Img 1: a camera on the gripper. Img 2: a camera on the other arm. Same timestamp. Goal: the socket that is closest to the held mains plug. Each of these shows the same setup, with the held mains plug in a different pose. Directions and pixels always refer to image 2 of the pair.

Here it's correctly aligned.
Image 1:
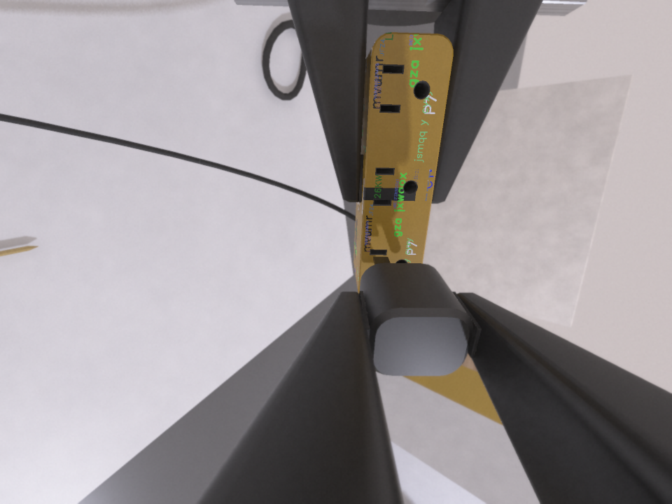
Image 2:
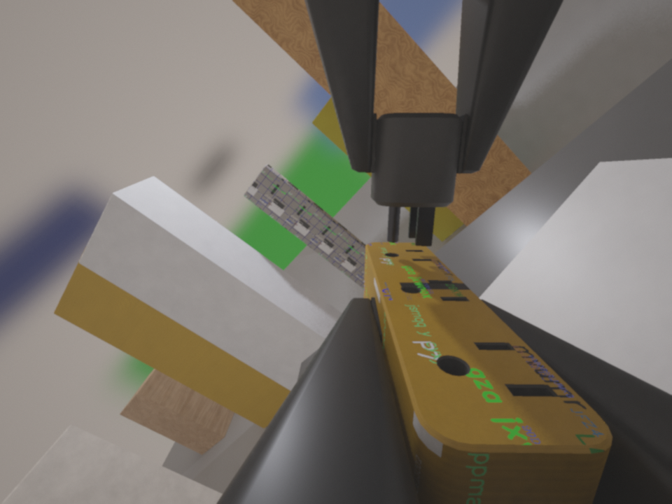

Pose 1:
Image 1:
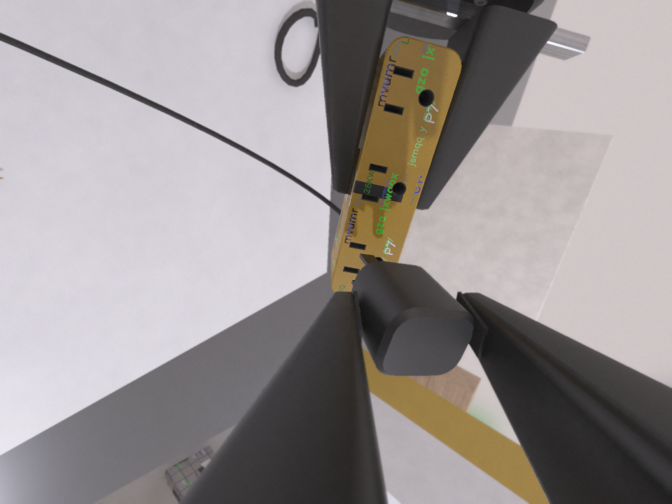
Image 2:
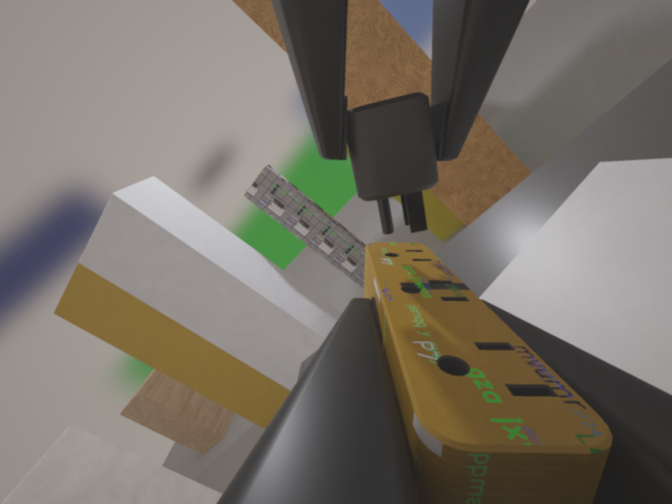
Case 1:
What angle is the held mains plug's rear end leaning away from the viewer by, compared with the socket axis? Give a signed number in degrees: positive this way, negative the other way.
-4

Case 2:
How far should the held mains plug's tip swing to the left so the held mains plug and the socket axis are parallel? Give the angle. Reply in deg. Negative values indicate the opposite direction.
13

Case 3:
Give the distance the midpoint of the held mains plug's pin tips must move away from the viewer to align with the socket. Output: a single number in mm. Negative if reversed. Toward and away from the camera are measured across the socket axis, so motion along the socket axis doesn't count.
1.4

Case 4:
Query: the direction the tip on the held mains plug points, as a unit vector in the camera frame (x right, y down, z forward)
[0.22, 0.94, 0.28]

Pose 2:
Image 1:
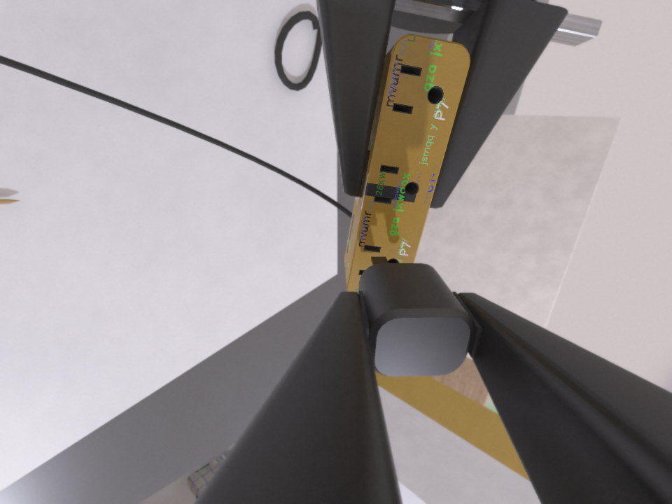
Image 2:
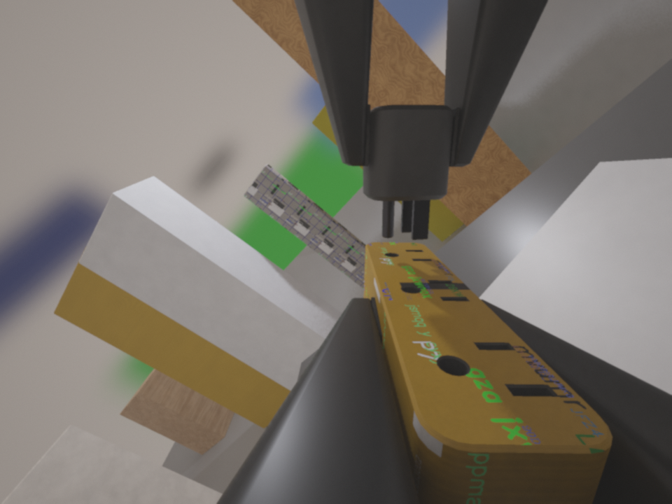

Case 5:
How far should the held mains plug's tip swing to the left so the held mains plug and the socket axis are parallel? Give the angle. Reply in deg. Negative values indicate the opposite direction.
2

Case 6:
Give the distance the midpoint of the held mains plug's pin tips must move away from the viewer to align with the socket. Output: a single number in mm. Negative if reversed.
0.9

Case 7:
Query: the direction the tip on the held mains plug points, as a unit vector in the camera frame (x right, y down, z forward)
[0.02, 0.96, 0.27]
